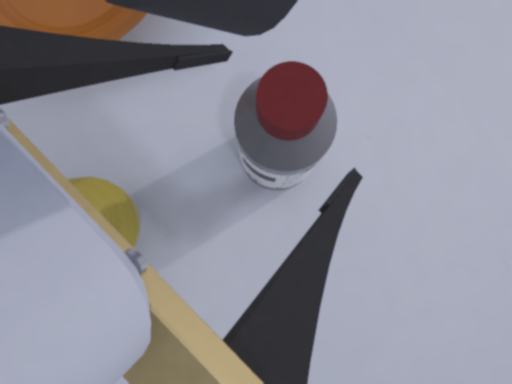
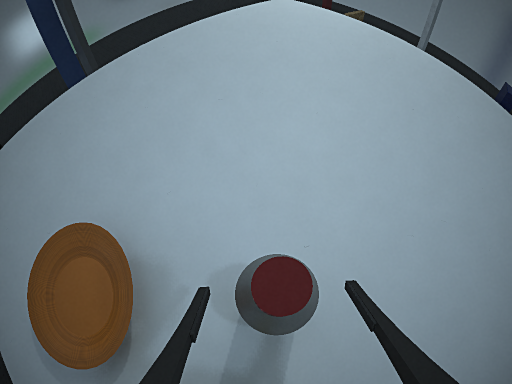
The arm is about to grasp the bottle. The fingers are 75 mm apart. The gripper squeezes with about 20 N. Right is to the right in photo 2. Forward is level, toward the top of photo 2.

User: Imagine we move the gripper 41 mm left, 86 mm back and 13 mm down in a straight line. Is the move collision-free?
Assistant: Yes
